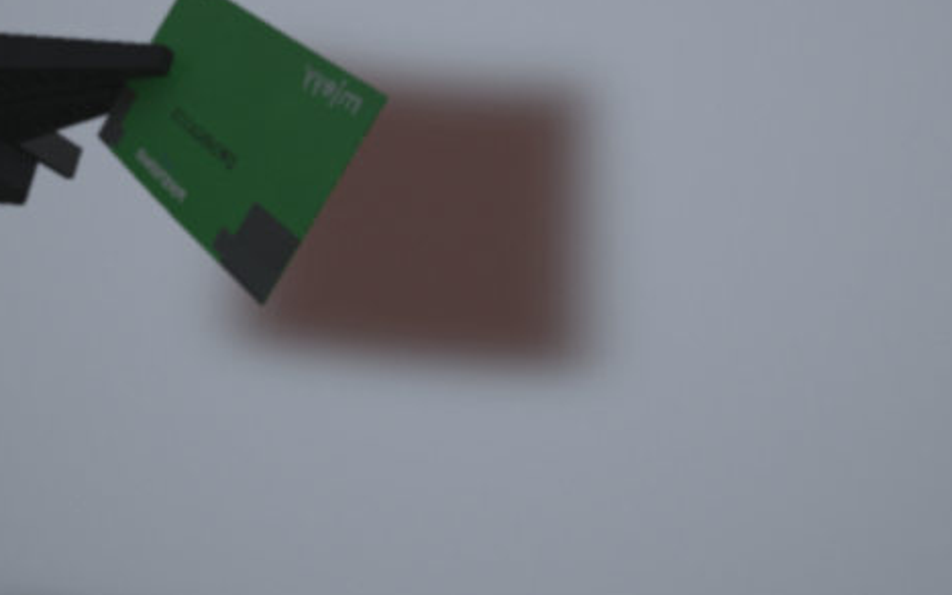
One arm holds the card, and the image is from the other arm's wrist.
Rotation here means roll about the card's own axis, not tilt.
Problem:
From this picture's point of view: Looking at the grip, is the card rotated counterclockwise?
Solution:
yes
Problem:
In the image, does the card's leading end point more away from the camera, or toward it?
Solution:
toward
